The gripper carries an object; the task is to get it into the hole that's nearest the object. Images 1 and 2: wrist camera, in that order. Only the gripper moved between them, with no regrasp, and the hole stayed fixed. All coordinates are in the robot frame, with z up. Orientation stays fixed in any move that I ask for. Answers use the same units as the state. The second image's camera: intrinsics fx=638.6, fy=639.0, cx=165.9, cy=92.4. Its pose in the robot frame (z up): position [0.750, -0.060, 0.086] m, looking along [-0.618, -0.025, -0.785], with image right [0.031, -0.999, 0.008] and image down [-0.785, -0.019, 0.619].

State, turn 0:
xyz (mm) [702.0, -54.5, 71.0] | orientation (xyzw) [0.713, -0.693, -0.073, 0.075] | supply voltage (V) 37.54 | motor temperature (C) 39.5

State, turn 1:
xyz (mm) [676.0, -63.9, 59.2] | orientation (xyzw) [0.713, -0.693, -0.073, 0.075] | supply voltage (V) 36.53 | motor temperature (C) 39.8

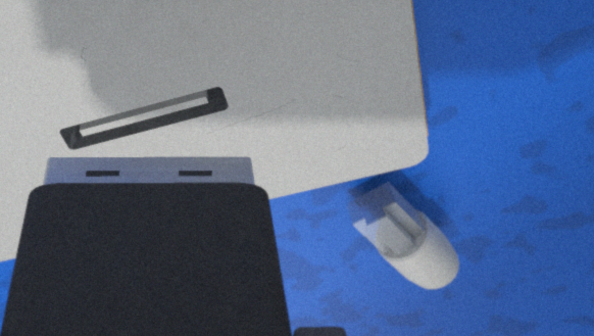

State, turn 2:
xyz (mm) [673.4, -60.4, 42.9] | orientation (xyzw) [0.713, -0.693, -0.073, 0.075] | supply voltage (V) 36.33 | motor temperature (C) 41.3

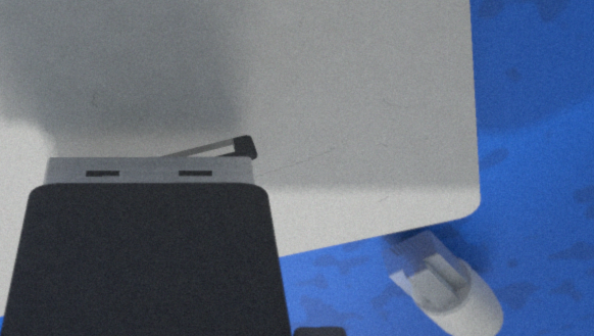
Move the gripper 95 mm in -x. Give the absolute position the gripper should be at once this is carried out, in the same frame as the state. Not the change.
[578.4, -60.4, 42.9]
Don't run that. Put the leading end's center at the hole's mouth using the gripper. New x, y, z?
[668.6, -62.4, 38.6]
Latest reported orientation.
[0.713, -0.693, -0.073, 0.075]
